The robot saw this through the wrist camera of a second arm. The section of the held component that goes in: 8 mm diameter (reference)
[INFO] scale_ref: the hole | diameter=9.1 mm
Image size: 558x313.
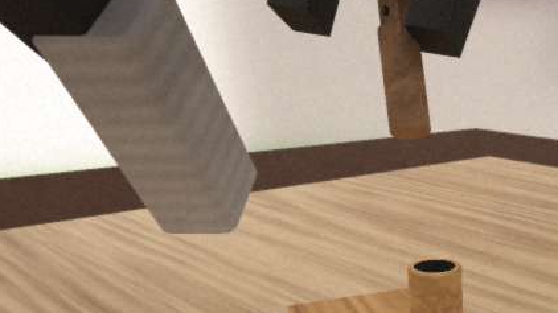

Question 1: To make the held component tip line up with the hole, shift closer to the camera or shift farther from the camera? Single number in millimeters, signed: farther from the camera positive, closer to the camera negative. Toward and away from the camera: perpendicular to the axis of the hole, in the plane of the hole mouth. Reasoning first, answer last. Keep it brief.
Tip at (410, 132), hole at (434, 266)
Gap along the axis ≈ 29.7 mm
Pushed straight in, it lands at (417, 276)
Its miss has a component of 9.5 px closer to the camera
Scale that way ≈ 1.47 px/mm
Offset = 9.5 / 1.47 = 6.5 mm
So: 6.5
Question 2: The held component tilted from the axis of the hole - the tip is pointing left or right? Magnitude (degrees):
Right, 5 degrees
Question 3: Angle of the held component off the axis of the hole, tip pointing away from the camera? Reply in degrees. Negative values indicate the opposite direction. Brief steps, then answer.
If it were straight, the held component would be seen about 83° from end-on
It's seen about 110° from end-on
Its back end leans 110 - 83 = 27° farther from the camera, so its tip points closer to the camera
So: -27
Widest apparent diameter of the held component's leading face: 41 px
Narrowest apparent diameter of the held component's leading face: 14 px
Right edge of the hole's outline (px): (455, 265)
